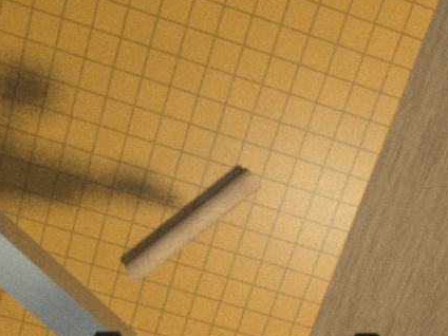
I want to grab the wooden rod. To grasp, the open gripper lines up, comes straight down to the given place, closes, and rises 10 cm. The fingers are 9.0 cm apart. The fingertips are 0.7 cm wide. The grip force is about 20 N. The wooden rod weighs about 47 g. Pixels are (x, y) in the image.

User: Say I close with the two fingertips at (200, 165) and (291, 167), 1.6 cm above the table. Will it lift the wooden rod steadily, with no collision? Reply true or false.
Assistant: false
